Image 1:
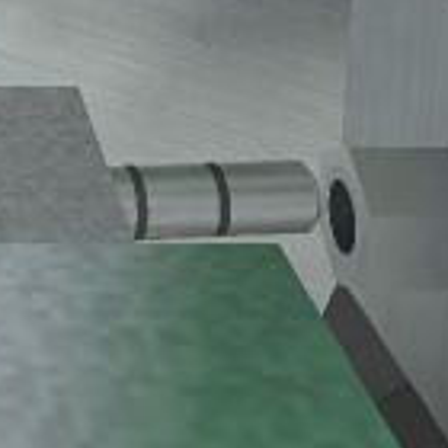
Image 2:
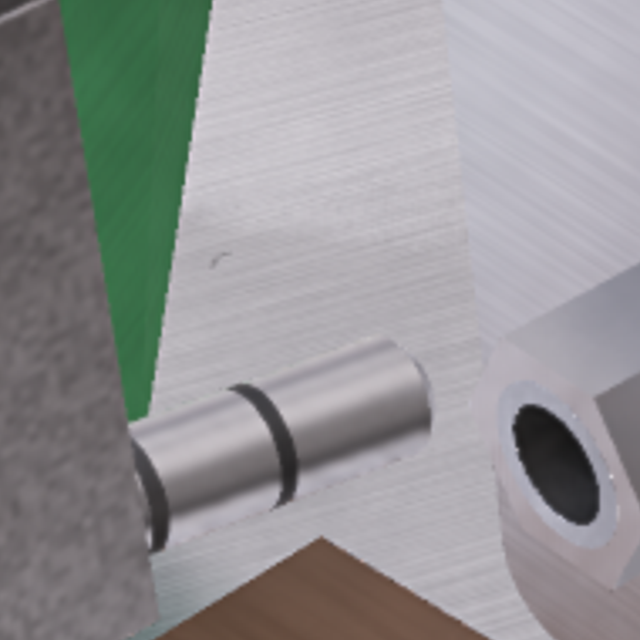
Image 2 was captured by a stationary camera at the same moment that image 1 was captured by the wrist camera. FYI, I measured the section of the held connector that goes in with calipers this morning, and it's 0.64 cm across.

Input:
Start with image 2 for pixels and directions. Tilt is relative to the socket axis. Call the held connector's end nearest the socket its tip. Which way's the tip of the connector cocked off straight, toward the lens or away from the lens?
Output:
Away

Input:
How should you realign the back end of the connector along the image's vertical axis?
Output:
Tilt it down

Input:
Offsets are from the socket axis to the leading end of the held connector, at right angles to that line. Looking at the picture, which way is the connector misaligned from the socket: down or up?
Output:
Up

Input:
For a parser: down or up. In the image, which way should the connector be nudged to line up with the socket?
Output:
down

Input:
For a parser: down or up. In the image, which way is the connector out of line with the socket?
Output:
up
